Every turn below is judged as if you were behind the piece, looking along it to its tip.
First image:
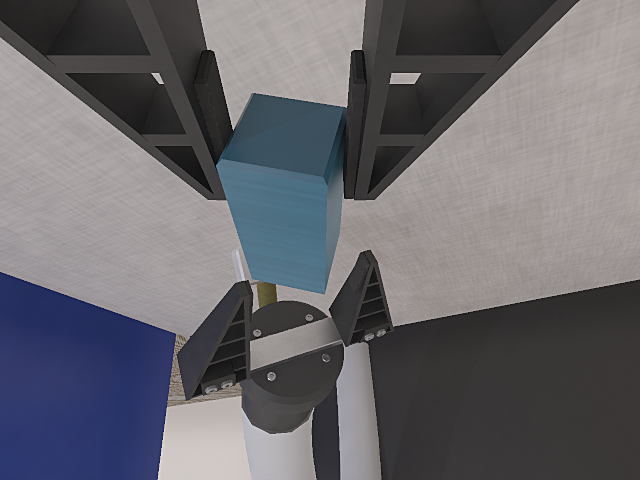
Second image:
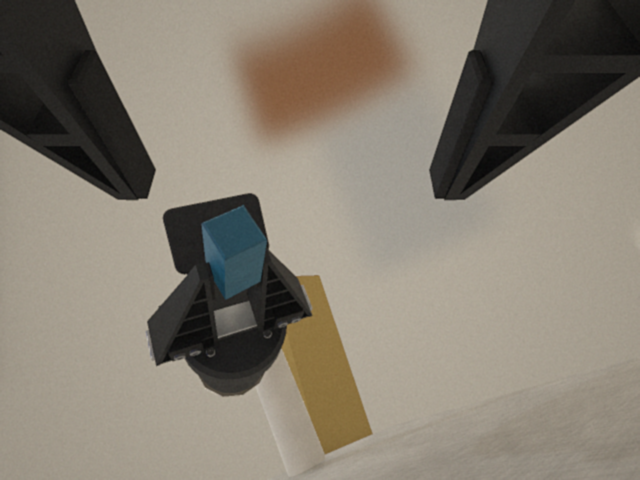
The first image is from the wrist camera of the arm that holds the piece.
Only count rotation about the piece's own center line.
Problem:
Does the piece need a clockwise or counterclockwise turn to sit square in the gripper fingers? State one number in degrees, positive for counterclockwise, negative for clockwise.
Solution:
13
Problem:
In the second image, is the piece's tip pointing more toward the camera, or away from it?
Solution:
toward
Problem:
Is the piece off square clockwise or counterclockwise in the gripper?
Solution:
clockwise
